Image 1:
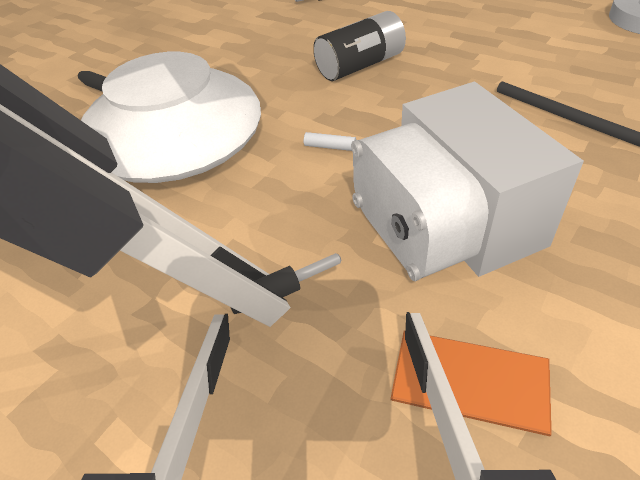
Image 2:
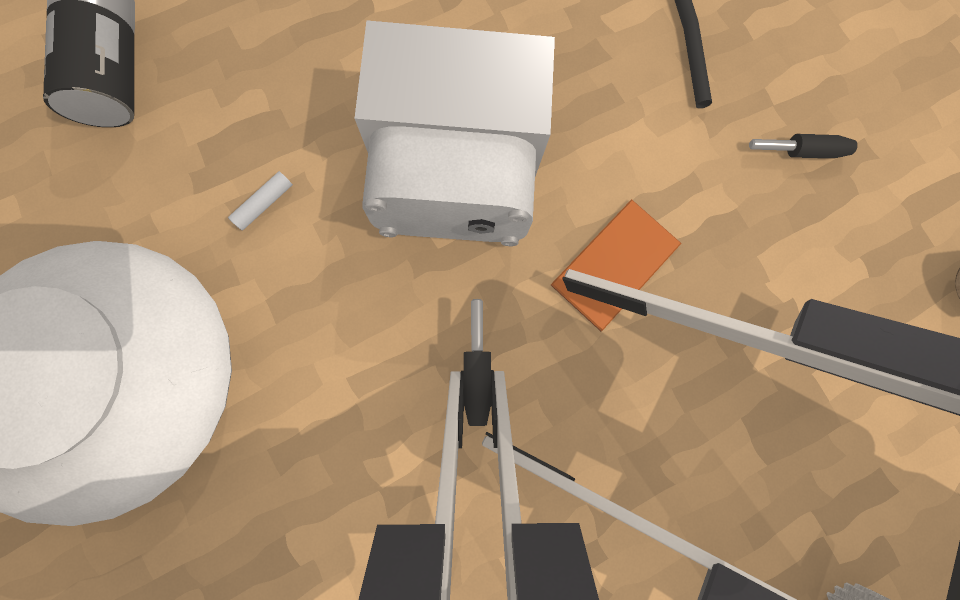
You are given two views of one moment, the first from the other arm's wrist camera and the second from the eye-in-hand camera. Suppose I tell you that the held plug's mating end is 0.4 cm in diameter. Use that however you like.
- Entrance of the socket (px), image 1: (397, 227)
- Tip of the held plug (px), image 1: (339, 257)
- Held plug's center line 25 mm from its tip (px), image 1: (276, 285)
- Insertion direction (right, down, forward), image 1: [0.91, -0.34, 0.24]
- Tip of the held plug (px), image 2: (476, 299)
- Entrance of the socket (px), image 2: (481, 228)
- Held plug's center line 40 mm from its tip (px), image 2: (477, 419)
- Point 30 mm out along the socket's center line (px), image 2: (475, 315)
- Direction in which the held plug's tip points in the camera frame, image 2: [-0.01, -0.98, 0.19]
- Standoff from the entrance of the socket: 23.9 mm
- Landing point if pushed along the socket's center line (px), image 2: (481, 232)
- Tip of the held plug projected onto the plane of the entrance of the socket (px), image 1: (397, 235)

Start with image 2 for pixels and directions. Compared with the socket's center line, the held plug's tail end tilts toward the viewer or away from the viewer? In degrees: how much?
Toward, 0.6°

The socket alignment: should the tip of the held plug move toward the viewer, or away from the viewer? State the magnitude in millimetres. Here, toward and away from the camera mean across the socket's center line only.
Toward, 3.8 mm

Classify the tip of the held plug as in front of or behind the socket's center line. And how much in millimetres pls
Behind, 3.8 mm

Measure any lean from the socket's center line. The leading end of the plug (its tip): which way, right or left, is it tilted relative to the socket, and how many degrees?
Left, 4.2°

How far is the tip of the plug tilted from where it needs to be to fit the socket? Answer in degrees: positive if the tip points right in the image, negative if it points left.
-4.2°

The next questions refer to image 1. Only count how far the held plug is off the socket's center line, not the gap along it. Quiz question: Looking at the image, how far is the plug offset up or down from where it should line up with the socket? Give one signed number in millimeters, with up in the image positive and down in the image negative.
-2.7 mm

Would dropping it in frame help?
No
